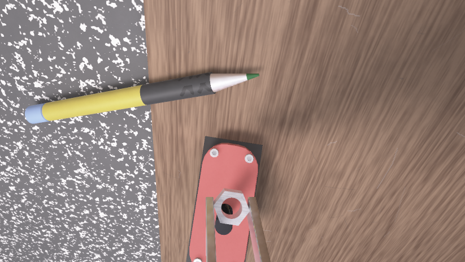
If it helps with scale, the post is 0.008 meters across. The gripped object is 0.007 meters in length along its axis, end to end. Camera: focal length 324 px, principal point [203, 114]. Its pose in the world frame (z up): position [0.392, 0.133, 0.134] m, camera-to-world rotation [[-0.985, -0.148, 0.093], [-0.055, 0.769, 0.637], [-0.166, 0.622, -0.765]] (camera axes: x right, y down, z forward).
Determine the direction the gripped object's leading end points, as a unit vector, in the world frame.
[0.09, 0.67, -0.73]
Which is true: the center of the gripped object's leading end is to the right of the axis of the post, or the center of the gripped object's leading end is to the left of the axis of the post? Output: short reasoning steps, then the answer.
Leading end at [230, 204], post at [223, 226]
Gap along the axis ≈ 4.9 mm
Pushed straight on, it lands at [230, 201]
Its miss has a component of 6.7 px right
Scale that way ≈ 2.29 px/mm
Offset = 6.7 / 2.29 = 2.9 mm
So: right
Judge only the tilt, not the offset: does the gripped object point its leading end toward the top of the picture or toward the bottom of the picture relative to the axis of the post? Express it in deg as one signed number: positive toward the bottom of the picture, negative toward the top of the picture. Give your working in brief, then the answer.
Leading end at [230, 204]
10 mm back along its center line: [232, 210]
If it were straight, that would be at [230, 210]
The difference has a component of 0.2 px toward the top of the picture
At about 2.58 px/mm, that's 0.2 / 2.58 = 0.1 mm
Its rear end leans asin(0.1 / 10) = 1° that way, so its leading end points toward the bottom of the picture
So: 1
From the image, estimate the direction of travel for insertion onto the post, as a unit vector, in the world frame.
[0.00, 0.66, -0.75]
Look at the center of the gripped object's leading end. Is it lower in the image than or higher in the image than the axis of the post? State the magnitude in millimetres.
higher, 10.7 mm
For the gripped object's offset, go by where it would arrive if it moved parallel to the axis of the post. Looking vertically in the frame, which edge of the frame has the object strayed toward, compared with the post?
The top edge
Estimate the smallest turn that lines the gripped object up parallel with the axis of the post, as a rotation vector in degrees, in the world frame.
[-1, 4, 3]
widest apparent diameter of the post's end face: 18 px
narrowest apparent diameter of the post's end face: 17 px
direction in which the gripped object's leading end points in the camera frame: [0.00, 0.05, 1.00]
